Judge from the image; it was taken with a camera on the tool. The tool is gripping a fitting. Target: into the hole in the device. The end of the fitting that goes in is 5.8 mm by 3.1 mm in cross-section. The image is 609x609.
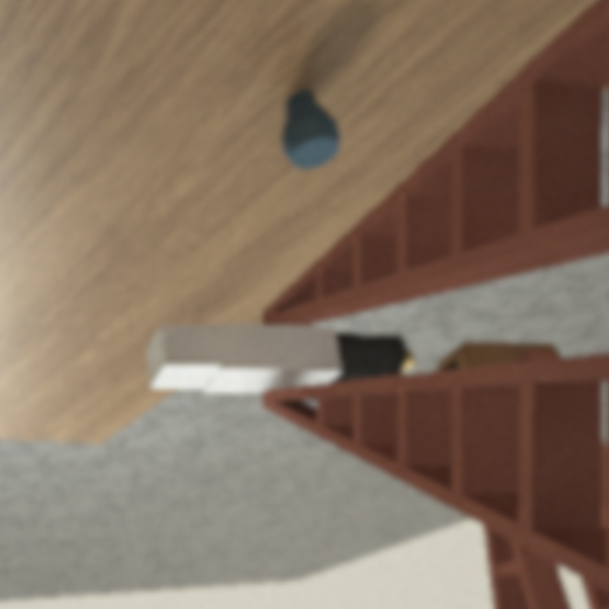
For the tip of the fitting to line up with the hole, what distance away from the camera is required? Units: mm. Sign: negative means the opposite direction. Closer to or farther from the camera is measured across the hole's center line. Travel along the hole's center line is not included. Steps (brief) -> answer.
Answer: Tip at [407, 361], hole at [449, 373]
Gap along the axis ≈ 10.1 mm
Pushed straight in, it lands at [447, 362]
Its miss has a component of 3.2 px further from the camera
Scale that way ≈ 2.59 px/mm
Offset = 3.2 / 2.59 = 1.2 mm
So: -1.2
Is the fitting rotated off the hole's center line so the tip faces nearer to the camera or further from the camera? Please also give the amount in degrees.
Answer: 0°
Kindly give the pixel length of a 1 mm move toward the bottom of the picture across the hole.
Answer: 4.4
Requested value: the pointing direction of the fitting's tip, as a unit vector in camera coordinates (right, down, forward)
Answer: [0.96, -0.01, 0.27]
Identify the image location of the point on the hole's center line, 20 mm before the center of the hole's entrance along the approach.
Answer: [370, 371]
